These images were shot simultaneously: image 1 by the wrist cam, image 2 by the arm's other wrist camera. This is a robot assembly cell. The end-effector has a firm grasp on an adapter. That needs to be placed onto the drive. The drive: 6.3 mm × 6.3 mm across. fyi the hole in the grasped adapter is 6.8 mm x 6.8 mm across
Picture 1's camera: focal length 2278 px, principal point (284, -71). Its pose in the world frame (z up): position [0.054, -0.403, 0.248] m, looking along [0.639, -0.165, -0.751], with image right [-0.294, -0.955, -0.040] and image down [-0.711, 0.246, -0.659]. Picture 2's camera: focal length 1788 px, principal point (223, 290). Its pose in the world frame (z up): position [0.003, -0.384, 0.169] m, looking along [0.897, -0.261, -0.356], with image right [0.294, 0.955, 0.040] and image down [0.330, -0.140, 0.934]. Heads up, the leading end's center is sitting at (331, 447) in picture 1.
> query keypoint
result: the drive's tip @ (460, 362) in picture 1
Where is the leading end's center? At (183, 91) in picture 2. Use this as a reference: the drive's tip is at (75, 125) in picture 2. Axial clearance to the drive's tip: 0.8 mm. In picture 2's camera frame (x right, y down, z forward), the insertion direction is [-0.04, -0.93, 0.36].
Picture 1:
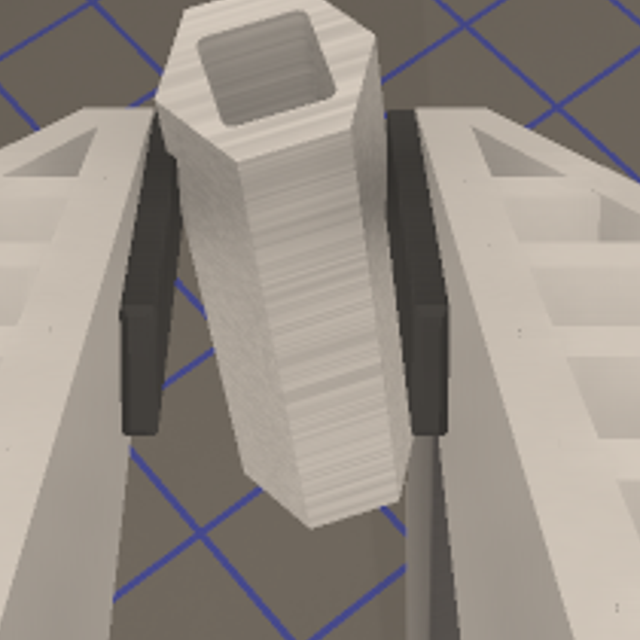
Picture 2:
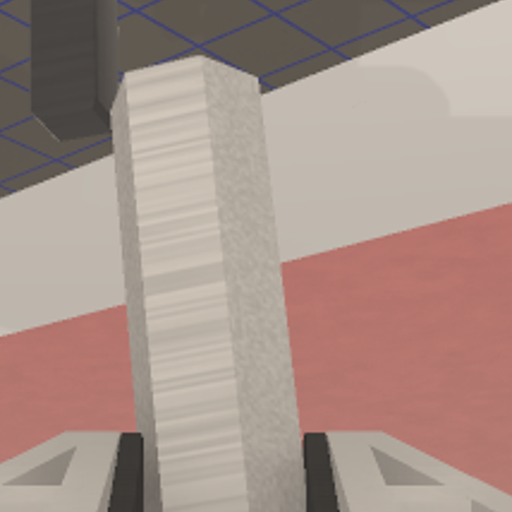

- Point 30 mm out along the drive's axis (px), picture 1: (468, 123)
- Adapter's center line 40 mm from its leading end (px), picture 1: (276, 130)
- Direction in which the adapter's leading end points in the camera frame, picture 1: [0.10, 0.64, 0.76]
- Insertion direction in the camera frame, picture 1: [0.04, 0.66, 0.75]
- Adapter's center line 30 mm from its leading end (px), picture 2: (217, 430)
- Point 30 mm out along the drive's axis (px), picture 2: (79, 453)
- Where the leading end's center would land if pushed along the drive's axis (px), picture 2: (182, 83)
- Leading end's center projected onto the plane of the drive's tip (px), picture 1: (332, 452)
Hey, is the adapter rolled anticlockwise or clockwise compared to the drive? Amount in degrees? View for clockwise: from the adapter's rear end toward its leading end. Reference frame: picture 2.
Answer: Clockwise, 1.0°
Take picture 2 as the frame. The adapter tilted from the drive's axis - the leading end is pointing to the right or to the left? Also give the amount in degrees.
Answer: Left, 3.3°
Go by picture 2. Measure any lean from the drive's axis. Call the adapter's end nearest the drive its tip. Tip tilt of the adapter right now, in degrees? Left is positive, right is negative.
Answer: +3.3°
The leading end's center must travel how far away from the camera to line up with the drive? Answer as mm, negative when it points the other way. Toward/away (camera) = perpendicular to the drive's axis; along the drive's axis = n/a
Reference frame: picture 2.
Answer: 7.6
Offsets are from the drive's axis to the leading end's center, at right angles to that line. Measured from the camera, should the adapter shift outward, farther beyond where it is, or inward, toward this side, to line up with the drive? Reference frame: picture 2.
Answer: Outward
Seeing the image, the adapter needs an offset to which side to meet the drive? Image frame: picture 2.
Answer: The left
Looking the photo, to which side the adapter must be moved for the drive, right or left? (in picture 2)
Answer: Left
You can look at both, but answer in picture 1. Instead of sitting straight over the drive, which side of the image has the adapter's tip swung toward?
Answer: Right
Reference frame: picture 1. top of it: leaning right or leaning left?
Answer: left
